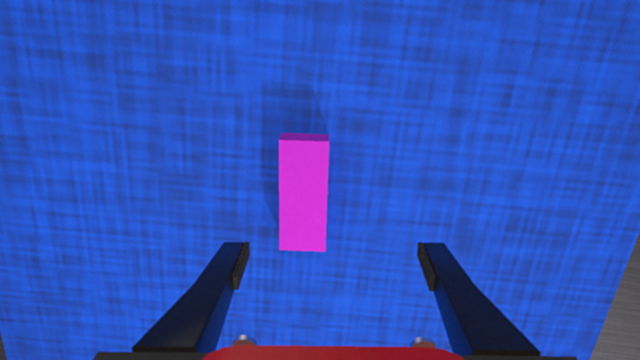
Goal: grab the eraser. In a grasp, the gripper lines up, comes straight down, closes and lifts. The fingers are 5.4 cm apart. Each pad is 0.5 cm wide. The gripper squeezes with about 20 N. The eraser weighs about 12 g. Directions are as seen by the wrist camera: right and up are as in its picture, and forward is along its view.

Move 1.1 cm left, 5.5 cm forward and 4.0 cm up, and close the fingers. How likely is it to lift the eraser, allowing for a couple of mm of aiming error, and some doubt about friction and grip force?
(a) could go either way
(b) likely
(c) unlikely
b

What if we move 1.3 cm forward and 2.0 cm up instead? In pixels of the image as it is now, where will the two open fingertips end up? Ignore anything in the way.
(255, 187) and (408, 186)
